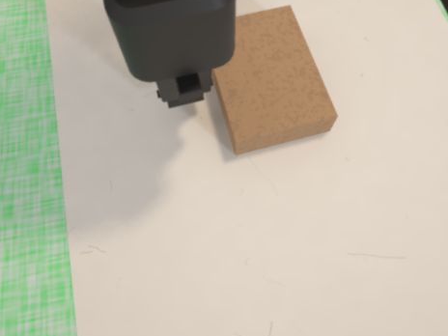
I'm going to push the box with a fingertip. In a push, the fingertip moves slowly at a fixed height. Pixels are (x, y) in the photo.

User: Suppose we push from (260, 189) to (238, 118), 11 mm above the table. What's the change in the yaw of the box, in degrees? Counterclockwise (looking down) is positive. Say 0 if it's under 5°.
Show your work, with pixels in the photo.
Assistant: In the photo, it goes mostly up.
The center of mass is at (264, 76).
The push's line passes left of the center of mass.
Pushing up, left of the center of mass, turns it clockwise.
Answer: -11
